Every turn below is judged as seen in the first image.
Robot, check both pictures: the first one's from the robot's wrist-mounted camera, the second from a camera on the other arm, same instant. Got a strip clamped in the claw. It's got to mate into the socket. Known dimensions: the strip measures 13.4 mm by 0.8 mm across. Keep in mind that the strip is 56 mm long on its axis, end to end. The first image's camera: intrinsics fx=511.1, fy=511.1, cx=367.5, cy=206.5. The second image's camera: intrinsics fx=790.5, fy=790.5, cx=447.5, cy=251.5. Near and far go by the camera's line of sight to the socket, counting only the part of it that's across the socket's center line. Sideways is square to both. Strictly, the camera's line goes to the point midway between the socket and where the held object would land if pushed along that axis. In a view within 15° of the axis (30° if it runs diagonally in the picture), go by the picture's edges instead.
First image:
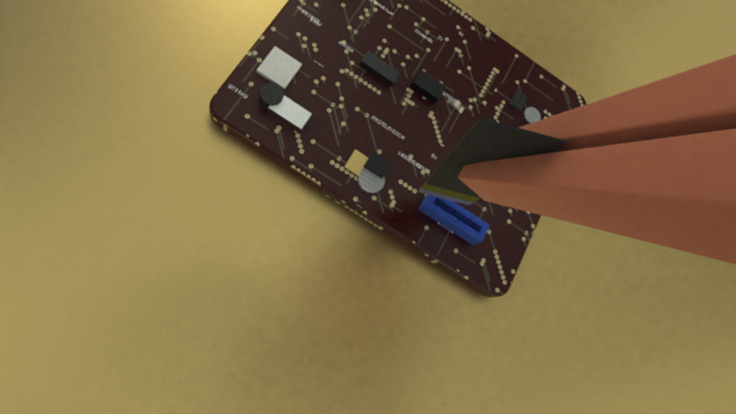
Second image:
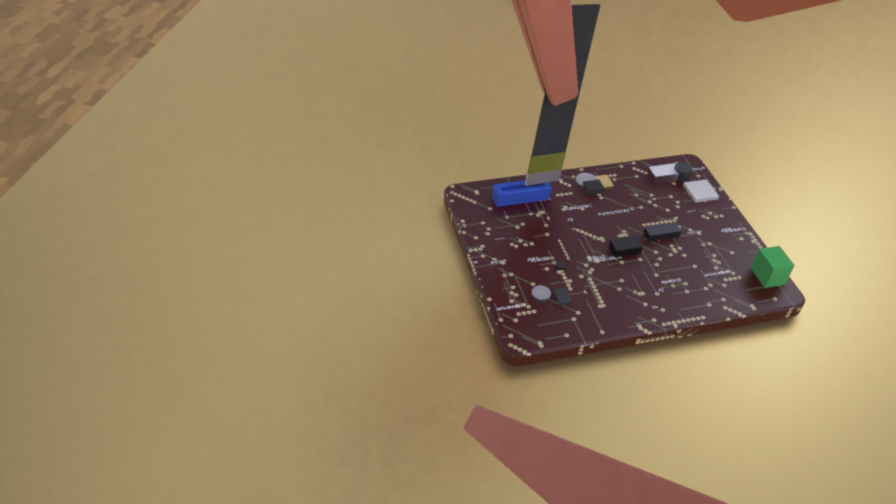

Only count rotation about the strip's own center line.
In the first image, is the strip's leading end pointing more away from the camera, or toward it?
away

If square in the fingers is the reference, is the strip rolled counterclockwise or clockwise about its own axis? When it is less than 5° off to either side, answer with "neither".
counterclockwise
